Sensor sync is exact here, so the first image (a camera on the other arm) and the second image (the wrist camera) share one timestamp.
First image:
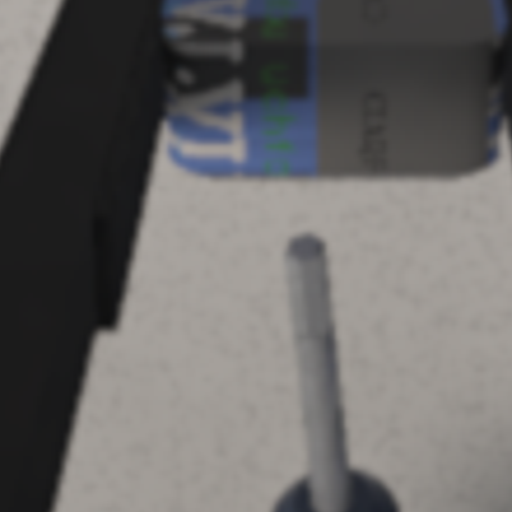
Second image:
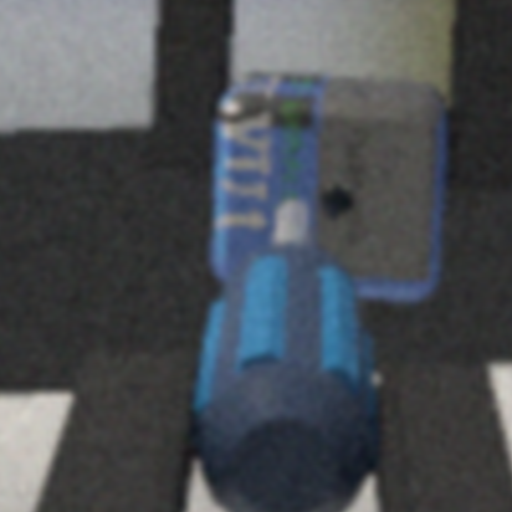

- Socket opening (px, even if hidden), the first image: (348,98)
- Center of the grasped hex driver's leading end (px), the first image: (304,245)
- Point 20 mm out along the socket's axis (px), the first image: (347,259)
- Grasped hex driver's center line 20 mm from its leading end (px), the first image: (321,400)
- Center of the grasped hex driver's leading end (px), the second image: (294,214)
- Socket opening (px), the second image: (337,203)
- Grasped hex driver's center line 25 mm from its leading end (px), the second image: (291,275)
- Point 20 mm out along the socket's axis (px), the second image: (325,247)
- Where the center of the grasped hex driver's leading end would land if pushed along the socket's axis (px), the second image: (305,181)
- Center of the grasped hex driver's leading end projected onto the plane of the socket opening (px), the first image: (303,115)

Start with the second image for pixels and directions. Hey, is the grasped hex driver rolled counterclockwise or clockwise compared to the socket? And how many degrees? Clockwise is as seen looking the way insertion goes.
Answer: Can't tell exactly from this view: probably between 11° clockwise and 27° counterclockwise. A closer look or another angle would help.

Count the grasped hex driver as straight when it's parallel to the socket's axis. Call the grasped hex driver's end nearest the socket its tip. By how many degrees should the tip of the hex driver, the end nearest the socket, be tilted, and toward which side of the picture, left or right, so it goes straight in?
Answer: 5° to the right

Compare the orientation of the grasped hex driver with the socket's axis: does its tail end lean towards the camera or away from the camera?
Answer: Towards

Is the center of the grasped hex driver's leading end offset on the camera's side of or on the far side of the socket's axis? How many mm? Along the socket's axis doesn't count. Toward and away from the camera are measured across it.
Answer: 1.6 mm to the camera's side

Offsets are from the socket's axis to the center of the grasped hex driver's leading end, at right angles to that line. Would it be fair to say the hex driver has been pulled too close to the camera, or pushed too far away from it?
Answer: pulled
